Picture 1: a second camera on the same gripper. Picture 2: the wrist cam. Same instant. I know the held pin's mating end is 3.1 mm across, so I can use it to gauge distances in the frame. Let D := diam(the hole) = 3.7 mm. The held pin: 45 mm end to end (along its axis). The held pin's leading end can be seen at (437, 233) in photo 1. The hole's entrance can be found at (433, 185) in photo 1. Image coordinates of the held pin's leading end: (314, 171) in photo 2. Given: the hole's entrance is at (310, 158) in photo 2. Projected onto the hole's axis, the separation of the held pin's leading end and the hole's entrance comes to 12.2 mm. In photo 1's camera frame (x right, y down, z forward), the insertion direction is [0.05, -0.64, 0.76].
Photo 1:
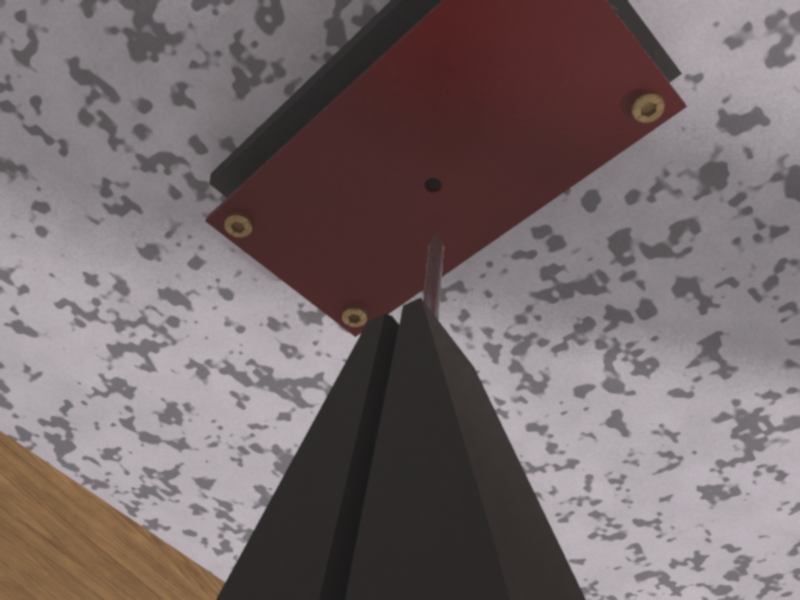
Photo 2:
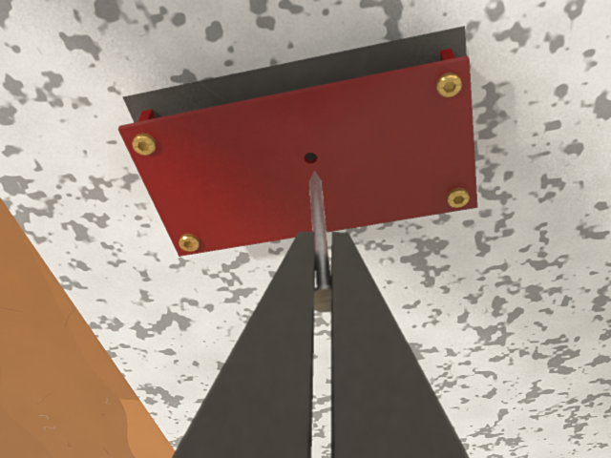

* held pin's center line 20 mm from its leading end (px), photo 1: (431, 298)

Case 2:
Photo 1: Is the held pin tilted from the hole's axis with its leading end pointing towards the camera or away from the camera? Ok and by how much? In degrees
towards, 1°
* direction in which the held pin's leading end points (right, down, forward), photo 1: [0.09, -0.66, 0.75]

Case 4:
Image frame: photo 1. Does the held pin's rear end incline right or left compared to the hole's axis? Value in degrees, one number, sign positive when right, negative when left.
-2

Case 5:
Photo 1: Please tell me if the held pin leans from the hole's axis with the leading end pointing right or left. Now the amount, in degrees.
right, 2°

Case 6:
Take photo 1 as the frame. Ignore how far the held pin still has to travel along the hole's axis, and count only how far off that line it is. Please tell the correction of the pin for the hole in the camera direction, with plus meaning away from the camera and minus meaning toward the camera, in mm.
-4 mm

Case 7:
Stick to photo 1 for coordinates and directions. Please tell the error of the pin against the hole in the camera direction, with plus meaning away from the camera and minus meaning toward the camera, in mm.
+4 mm
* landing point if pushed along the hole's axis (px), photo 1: (437, 200)
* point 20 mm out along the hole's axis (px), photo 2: (310, 202)
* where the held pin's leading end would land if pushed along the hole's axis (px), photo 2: (314, 146)
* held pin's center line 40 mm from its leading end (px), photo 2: (323, 282)
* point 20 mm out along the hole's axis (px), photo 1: (431, 240)
